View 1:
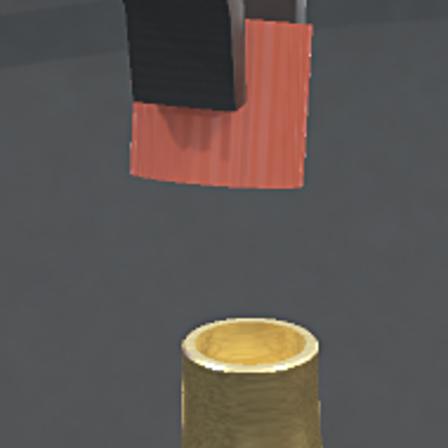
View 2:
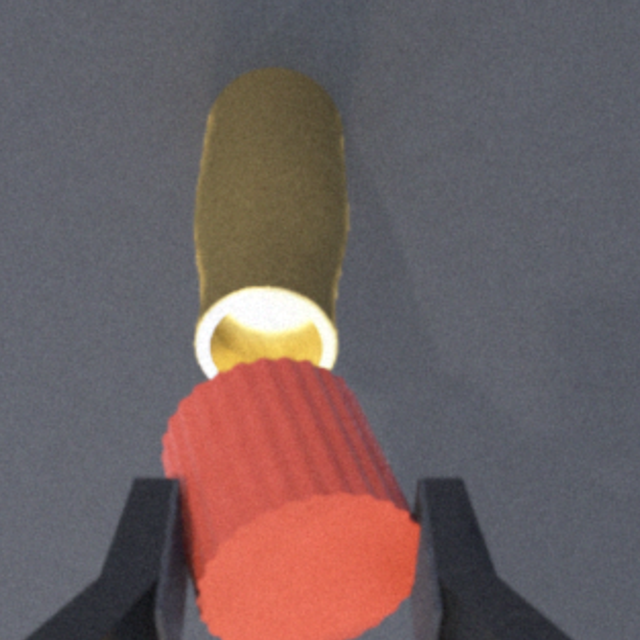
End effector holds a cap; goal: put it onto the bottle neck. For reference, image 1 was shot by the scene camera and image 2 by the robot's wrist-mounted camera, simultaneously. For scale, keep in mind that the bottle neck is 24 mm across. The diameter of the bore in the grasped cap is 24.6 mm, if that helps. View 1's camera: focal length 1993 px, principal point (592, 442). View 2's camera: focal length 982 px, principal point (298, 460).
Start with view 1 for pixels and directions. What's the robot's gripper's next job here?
Swing the cap's back end 4 degrees to the left and 14 degrees nearer to the camera, pivoting on its leading end. Shift the cap 5 mm to the right and 2 mm nearer to the camera. Then guide it straight on.
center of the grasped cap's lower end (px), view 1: (217, 179)
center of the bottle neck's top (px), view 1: (250, 342)
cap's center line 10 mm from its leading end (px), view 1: (220, 120)
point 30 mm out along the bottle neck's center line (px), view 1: (248, 181)
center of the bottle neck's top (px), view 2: (266, 349)
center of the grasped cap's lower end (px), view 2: (263, 440)
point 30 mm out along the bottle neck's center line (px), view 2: (261, 470)
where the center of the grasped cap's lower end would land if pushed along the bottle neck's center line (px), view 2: (268, 322)
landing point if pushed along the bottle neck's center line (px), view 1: (220, 338)
